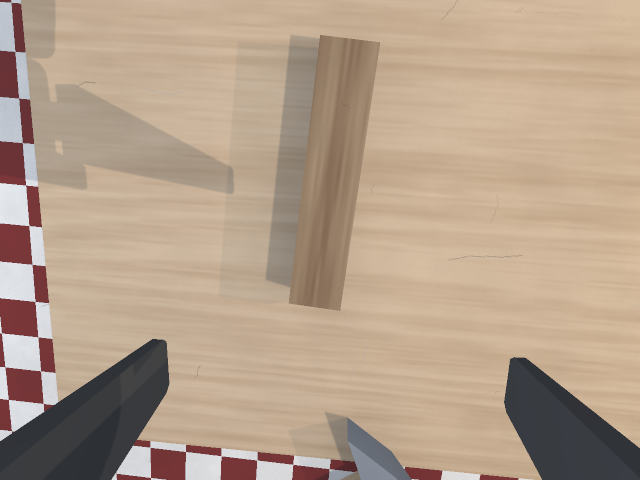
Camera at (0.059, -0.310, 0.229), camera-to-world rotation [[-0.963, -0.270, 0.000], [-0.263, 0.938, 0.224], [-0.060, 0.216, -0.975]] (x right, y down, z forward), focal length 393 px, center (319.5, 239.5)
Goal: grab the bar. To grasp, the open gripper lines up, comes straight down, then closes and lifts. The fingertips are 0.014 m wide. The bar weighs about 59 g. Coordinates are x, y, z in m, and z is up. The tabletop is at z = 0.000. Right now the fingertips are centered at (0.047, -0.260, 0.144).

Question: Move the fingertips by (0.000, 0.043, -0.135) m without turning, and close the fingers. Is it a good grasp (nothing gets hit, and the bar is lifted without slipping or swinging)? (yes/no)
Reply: no
